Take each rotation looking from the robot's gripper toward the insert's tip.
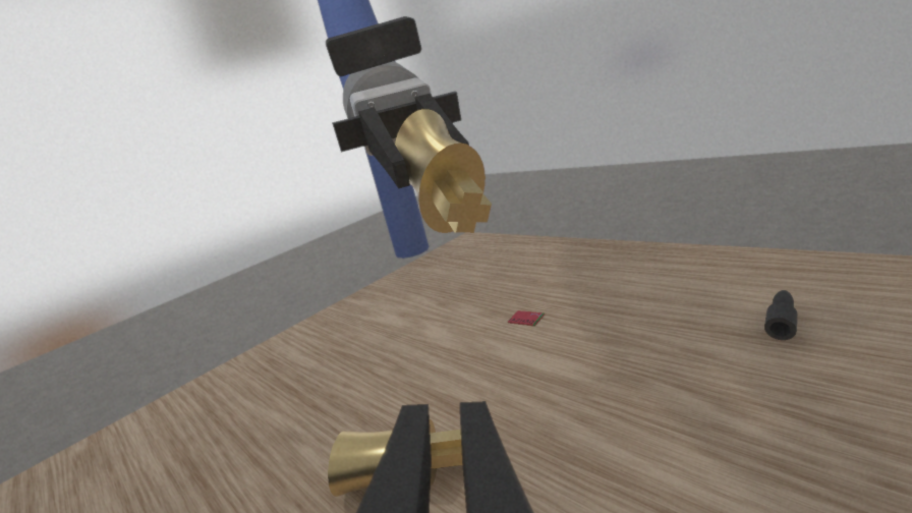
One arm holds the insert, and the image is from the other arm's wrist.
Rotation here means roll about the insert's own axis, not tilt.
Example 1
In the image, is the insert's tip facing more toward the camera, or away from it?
Toward
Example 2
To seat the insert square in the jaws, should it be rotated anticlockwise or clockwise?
Clockwise
